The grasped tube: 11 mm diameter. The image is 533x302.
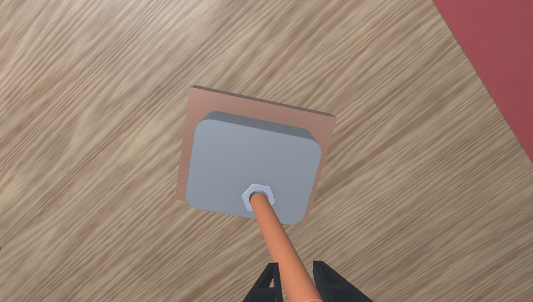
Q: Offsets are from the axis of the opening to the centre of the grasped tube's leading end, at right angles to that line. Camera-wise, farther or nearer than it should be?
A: Nearer
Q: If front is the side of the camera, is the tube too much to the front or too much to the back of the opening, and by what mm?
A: Too much to the front, 4.6 mm.
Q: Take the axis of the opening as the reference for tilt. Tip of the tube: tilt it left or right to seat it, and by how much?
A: Right by 11°
